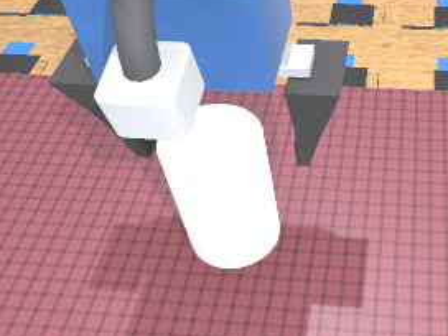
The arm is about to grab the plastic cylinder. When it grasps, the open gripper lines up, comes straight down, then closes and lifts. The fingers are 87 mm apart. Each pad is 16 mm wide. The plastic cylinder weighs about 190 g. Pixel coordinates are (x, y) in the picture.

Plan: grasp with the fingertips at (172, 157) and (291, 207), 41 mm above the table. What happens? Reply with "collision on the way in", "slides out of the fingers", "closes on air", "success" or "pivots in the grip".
success
